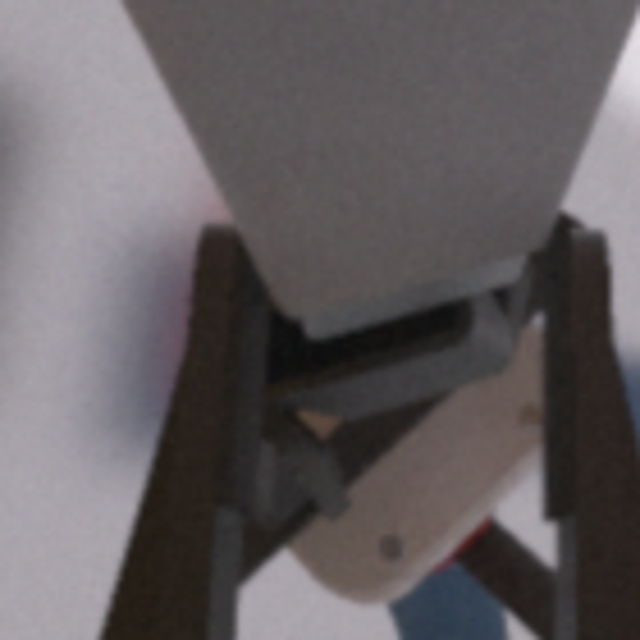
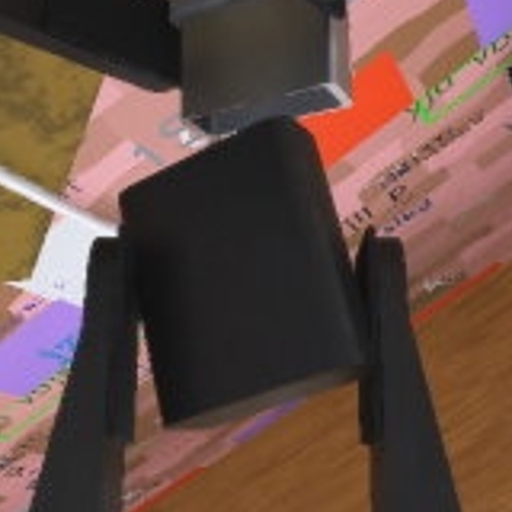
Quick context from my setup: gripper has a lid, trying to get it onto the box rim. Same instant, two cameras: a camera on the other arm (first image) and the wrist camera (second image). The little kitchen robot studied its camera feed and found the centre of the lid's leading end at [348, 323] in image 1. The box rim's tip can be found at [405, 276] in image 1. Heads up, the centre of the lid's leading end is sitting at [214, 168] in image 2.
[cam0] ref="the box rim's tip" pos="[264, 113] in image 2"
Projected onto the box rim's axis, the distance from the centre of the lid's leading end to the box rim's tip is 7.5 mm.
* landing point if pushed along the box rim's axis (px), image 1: [345, 308]
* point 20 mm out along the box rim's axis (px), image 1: [406, 316]
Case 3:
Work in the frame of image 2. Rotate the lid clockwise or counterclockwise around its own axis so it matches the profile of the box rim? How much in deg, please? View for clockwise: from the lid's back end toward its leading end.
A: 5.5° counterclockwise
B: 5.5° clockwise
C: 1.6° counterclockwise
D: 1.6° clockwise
D
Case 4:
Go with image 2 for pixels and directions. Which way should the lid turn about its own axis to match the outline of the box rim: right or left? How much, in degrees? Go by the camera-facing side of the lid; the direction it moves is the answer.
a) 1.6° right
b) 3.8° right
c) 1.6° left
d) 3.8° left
a
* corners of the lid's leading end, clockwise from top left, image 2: [107, 196], [282, 107], [322, 140], [158, 217]
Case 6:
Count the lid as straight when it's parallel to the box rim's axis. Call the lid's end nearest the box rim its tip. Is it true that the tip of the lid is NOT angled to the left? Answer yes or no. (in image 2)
no
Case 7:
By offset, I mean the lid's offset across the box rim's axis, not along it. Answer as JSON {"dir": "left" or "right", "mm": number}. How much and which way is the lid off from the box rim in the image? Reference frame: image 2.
{"dir": "left", "mm": 7.4}
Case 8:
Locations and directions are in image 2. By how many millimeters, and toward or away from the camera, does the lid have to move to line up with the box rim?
2.1 mm toward the camera.
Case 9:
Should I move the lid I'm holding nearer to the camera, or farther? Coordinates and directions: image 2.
I should move it nearer.
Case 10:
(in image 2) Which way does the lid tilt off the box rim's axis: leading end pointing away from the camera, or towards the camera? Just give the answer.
away
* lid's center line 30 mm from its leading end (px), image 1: [405, 352]
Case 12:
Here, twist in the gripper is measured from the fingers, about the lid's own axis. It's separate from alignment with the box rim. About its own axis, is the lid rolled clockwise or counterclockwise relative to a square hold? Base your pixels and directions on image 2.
counterclockwise
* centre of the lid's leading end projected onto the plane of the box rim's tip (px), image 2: [213, 120]
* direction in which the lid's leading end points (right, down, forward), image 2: [-0.23, -0.93, 0.30]
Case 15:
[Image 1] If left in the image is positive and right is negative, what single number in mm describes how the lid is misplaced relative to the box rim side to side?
+6.8 mm
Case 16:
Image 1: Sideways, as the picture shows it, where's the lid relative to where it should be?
Too far left
